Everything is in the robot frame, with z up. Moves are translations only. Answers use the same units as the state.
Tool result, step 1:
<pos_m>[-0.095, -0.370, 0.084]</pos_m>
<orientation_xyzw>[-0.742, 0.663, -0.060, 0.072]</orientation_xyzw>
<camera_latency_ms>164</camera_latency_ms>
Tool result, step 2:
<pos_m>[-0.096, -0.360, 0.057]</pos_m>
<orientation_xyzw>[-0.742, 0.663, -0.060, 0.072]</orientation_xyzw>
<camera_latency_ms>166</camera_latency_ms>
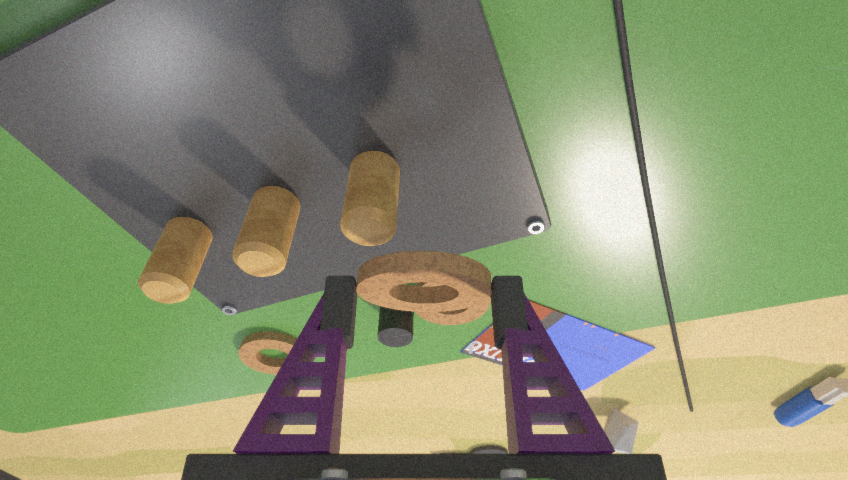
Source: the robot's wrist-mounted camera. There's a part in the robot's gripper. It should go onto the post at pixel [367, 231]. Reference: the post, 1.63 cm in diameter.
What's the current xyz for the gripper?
[-0.096, -0.360, 0.057]
